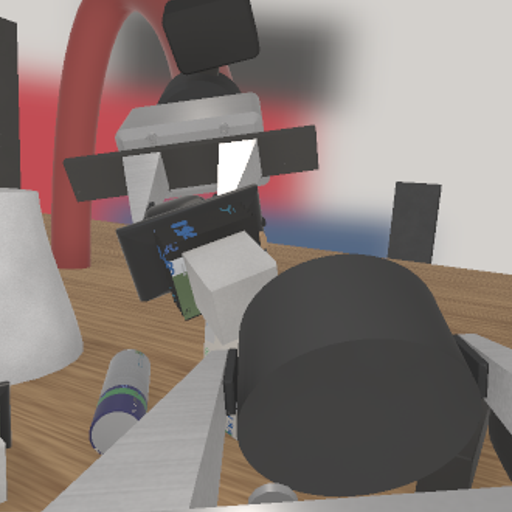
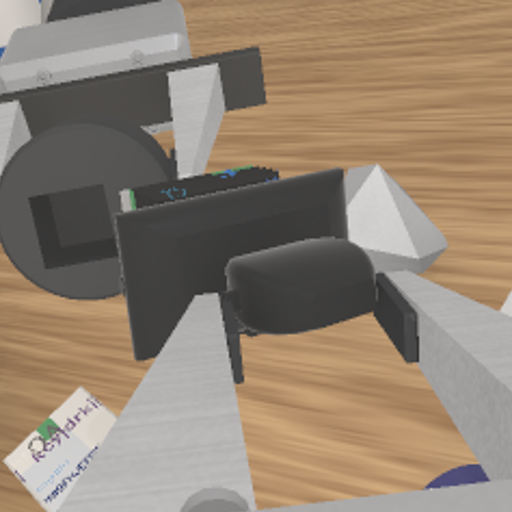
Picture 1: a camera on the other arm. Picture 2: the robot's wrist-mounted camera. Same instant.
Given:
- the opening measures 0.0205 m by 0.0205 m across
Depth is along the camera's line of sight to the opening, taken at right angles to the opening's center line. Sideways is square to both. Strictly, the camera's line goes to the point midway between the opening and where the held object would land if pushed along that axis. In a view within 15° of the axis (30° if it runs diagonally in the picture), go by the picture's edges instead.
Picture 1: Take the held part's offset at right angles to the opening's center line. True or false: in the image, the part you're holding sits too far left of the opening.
True
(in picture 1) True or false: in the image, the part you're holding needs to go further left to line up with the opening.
False
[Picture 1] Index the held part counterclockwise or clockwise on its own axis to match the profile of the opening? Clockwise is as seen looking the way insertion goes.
counterclockwise
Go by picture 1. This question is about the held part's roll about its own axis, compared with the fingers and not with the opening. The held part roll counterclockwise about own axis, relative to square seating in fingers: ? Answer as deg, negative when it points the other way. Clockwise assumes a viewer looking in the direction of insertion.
0.1
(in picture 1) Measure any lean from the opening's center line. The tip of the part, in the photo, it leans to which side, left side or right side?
right
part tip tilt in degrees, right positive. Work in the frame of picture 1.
25.3
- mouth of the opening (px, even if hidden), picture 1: (350, 340)
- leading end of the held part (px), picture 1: (250, 306)
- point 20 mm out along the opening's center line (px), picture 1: (338, 292)
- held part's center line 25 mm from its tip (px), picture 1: (216, 264)
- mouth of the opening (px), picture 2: (73, 227)
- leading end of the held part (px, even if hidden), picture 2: (162, 223)
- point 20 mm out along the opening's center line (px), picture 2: (59, 248)
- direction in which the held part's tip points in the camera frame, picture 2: [-0.43, -0.12, 0.89]
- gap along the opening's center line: 15.8 mm
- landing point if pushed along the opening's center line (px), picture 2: (165, 208)
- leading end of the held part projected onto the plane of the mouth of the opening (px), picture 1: (250, 345)
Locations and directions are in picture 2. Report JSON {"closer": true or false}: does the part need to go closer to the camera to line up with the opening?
{"closer": false}
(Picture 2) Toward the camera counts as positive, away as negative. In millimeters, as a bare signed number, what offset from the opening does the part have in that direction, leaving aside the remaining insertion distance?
15.2
